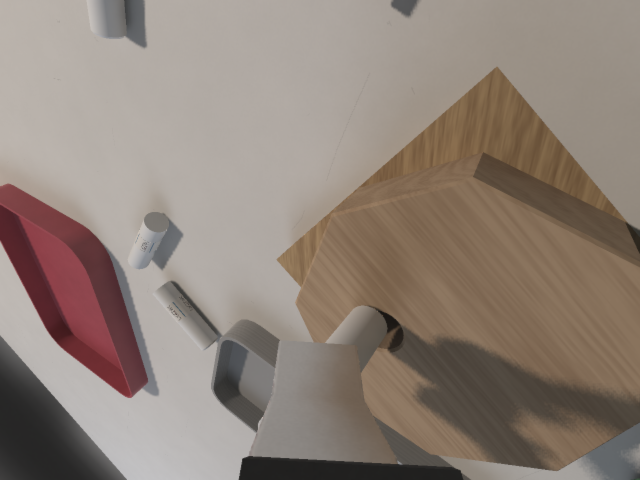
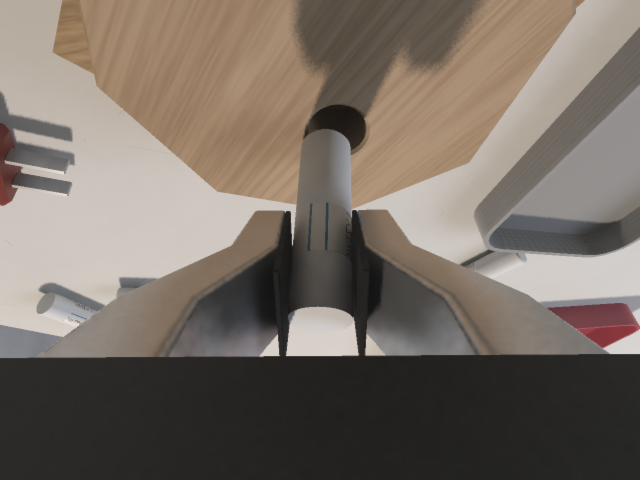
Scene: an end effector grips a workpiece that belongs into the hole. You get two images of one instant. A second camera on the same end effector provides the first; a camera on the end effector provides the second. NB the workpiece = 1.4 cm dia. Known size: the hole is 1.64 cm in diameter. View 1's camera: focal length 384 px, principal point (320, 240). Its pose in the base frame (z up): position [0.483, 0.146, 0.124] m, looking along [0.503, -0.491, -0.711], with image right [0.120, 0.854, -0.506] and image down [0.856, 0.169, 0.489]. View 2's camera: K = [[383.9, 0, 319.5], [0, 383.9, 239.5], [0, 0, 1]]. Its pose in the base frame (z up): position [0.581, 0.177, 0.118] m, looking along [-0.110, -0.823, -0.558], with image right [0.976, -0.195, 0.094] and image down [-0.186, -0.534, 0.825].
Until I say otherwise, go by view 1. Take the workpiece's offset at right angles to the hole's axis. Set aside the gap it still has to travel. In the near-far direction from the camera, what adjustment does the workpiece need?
Move it farther from the camera.
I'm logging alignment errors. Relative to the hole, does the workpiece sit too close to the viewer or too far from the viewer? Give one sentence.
It sits too close to the viewer.
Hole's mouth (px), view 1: (379, 331)
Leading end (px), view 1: (369, 321)
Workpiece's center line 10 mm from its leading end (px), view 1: (356, 338)
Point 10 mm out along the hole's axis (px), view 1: (370, 350)
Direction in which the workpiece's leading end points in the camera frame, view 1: [0.50, -0.38, 0.78]
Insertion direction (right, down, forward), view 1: [0.44, -0.43, 0.79]
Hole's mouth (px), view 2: (337, 132)
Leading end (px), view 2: (325, 146)
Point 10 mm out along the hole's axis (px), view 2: (338, 156)
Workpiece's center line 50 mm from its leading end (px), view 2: (320, 309)
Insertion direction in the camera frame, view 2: [0.00, -0.79, 0.62]
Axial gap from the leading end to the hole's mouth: 0.7 mm
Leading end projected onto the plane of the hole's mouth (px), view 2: (325, 144)
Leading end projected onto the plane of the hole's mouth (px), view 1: (369, 320)
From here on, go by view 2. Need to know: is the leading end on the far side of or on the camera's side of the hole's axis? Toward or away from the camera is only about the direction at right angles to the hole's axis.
Far side
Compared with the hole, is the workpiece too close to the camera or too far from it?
Too far
